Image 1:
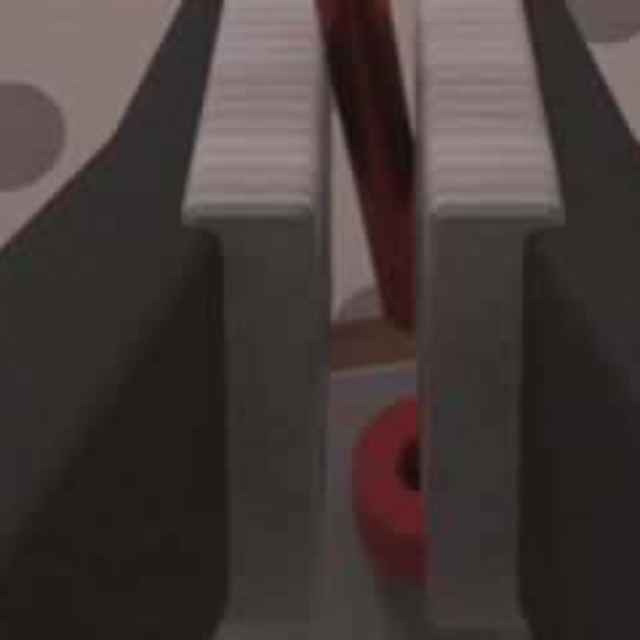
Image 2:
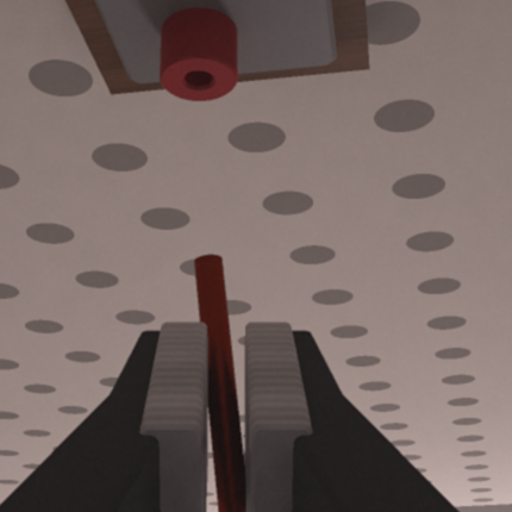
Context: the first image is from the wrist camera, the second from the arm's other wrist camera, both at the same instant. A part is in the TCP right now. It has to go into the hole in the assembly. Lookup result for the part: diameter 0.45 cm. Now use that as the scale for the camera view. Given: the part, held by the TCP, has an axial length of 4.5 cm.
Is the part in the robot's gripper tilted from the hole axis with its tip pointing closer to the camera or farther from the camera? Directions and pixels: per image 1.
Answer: closer
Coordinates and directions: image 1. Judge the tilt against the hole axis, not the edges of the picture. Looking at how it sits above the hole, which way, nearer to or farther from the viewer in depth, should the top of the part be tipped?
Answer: Toward the viewer
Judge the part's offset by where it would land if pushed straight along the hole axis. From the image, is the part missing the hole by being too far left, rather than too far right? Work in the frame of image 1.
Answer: Yes
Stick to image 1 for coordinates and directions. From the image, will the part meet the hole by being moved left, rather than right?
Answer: No
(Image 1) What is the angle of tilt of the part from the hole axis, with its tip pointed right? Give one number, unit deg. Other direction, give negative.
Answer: +6
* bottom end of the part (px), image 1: (411, 304)
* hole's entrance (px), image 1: (427, 466)
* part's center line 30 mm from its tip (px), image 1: (369, 91)
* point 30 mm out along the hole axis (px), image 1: (435, 322)
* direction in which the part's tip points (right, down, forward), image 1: [0.10, 0.61, 0.78]
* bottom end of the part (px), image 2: (208, 260)
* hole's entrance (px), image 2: (198, 80)
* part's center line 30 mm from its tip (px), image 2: (227, 451)
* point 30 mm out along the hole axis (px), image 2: (196, 239)
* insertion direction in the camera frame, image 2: [0.00, -0.91, 0.41]
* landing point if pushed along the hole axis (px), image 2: (209, 79)
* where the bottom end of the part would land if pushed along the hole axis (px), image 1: (406, 468)
